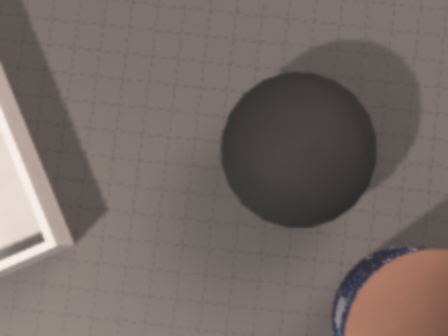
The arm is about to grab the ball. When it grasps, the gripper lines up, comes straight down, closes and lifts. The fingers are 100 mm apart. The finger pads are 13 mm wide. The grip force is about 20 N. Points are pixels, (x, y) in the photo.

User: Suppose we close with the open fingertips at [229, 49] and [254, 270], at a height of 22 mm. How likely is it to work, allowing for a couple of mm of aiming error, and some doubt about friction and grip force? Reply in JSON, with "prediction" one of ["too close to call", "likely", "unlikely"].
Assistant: {"prediction": "too close to call"}
